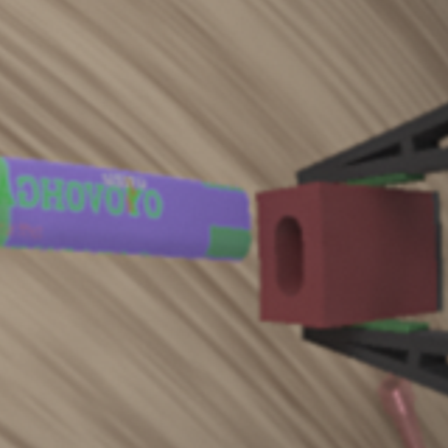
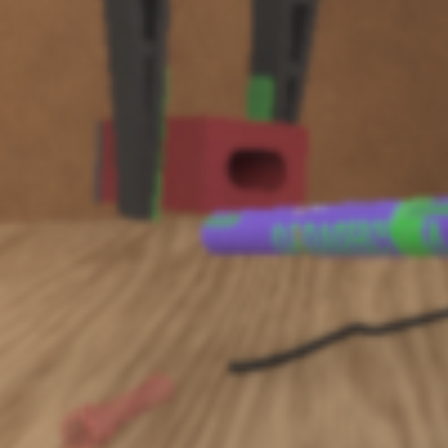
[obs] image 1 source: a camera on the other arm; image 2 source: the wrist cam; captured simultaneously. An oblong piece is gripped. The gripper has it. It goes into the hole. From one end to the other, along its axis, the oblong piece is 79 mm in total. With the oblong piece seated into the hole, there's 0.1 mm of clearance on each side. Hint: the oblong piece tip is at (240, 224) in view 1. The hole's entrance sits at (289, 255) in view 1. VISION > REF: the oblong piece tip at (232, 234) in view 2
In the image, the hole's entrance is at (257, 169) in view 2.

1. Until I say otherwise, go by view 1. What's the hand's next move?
Tilt the oblong piece's back end 4 deg toward the bottom of the picture and 5 deg away from the viewer, pivoting on its tip. Roll it 4 deg clockwise, as seen from its back end. Move the oblong piece 5.2 mm toward the bottom of the picture and 10.7 mm toward the viewer. Then slide it straight in.
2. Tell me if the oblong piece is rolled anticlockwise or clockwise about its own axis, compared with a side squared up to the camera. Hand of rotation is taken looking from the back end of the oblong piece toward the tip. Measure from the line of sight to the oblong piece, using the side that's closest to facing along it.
Anticlockwise
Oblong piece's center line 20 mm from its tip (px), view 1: (155, 215)
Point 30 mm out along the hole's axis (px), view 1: (143, 260)
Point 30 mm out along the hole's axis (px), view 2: (378, 175)
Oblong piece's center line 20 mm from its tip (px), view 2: (302, 232)
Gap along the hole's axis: 1.6 mm
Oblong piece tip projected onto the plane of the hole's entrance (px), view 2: (226, 233)
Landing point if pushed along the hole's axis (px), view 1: (246, 224)
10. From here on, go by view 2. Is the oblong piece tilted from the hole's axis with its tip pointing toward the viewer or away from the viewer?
Away
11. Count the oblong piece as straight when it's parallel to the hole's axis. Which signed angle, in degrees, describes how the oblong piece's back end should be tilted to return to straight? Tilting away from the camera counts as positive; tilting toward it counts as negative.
+4°
